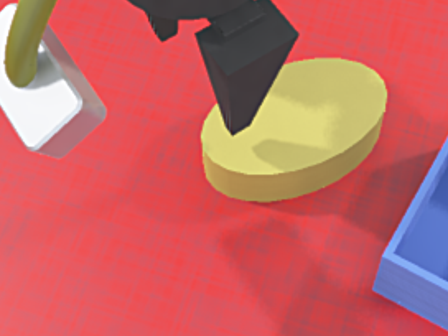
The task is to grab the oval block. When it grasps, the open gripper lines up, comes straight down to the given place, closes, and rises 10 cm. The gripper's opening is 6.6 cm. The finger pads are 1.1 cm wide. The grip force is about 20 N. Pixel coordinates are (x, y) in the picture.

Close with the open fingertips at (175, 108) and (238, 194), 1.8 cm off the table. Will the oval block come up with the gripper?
No
